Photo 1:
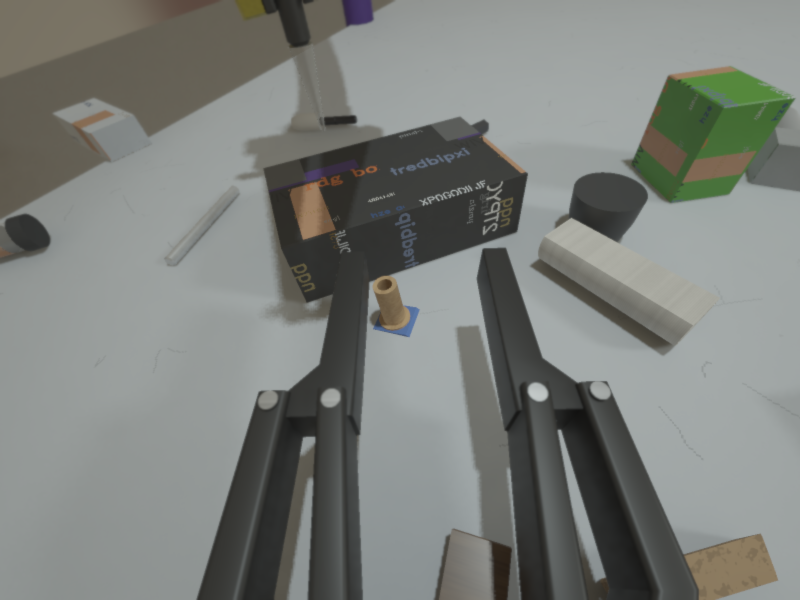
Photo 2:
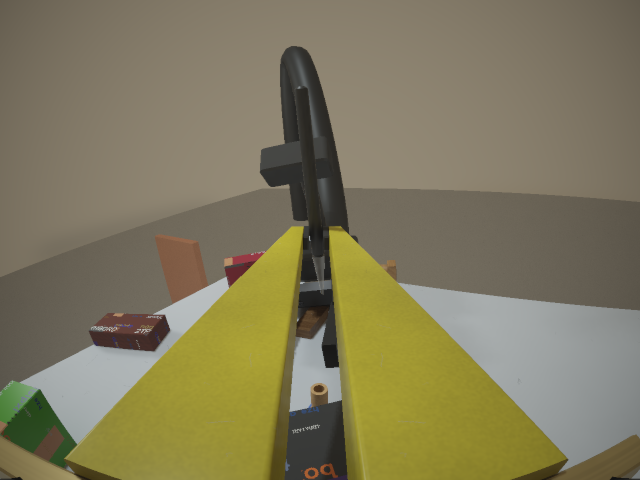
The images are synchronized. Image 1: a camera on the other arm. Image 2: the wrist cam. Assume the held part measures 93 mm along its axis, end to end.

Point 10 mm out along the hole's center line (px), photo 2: (318, 376)
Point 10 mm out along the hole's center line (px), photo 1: (379, 267)
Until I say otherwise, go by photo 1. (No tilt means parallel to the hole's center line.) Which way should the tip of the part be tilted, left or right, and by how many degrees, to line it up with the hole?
Right, 4 degrees
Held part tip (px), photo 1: (323, 130)
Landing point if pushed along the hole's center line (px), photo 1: (376, 286)
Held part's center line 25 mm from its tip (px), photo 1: (293, 18)
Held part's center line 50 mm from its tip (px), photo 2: (311, 189)
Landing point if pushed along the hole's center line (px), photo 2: (325, 388)
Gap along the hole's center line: 64.0 mm
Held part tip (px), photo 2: (322, 293)
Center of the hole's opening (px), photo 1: (384, 284)
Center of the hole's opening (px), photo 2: (319, 388)
